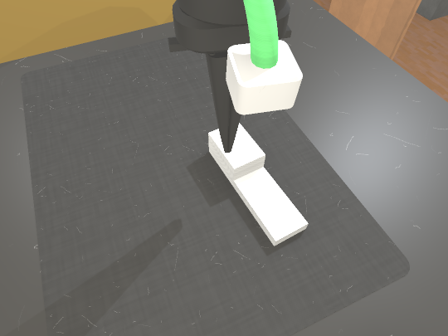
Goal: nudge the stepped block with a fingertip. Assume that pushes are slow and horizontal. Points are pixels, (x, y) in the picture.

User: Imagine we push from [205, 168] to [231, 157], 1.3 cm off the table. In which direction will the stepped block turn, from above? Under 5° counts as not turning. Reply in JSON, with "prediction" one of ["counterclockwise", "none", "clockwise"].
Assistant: {"prediction": "clockwise"}
